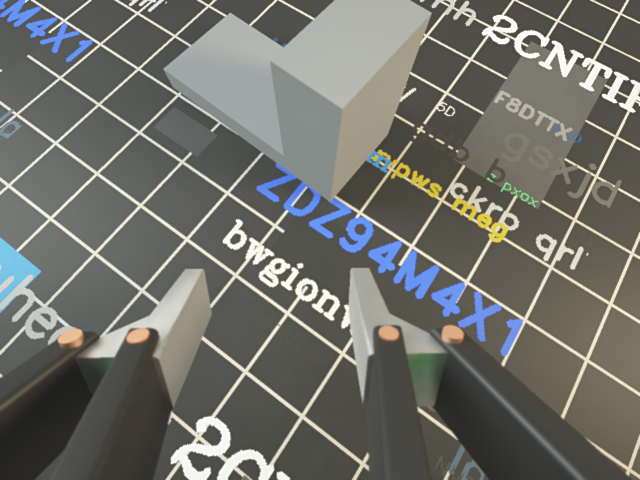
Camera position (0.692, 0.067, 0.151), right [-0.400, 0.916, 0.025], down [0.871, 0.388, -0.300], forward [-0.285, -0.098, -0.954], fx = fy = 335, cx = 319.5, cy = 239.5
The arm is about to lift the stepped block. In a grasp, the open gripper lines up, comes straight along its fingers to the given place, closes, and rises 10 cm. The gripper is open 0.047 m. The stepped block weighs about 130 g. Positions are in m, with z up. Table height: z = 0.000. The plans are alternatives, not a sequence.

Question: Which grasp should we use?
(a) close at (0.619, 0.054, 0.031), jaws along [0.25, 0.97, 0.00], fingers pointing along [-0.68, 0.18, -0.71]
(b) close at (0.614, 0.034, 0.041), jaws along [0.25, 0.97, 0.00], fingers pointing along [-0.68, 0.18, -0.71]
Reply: (b)

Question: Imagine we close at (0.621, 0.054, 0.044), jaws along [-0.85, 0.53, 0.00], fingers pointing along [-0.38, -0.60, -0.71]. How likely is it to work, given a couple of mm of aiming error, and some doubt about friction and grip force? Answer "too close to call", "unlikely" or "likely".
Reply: unlikely

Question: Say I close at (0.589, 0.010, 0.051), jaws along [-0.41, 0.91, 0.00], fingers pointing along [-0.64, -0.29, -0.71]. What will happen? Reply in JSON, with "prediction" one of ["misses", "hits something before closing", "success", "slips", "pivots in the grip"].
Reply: {"prediction": "hits something before closing"}

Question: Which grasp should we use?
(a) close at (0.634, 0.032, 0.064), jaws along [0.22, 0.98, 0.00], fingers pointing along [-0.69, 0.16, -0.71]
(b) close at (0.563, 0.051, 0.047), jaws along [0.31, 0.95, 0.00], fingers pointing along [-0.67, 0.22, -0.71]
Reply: (b)

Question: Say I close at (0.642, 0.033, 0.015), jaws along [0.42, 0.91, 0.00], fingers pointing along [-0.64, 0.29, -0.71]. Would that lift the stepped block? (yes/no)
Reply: no

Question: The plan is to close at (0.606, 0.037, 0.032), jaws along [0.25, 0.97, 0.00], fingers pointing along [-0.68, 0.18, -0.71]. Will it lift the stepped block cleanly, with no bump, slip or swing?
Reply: Yes.
